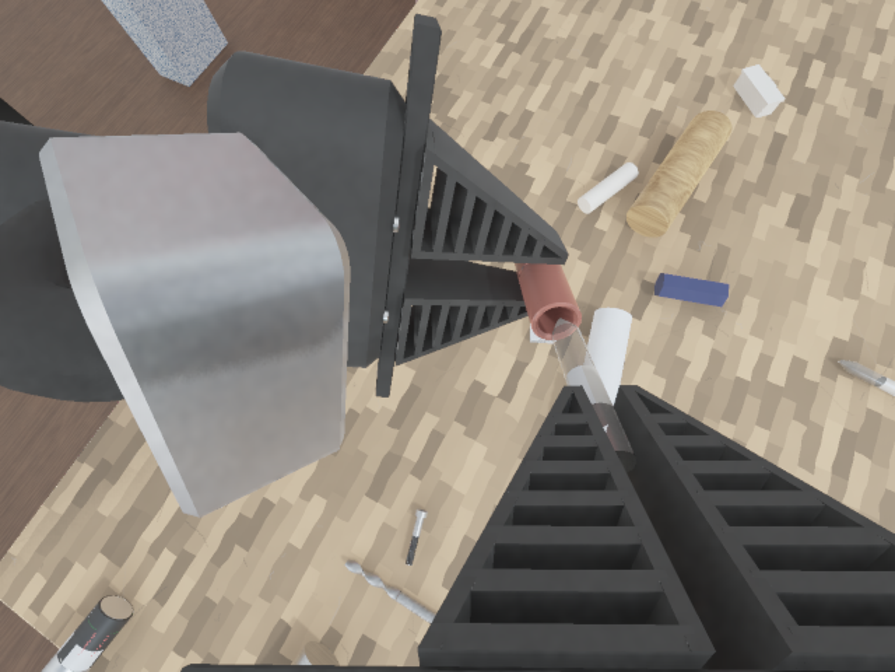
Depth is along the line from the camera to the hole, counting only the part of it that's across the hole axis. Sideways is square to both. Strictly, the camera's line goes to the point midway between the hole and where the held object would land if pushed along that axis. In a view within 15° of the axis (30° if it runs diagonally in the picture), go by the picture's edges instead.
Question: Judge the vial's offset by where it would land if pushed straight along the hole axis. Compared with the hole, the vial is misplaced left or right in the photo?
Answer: Right
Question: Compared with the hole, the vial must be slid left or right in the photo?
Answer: Left
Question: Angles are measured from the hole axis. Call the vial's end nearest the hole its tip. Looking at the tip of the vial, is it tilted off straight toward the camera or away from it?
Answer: Away
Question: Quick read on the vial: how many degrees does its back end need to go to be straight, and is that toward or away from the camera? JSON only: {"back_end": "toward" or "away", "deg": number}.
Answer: {"back_end": "away", "deg": 8}
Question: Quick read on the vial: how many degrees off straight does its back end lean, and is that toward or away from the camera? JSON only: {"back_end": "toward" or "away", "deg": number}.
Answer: {"back_end": "toward", "deg": 8}
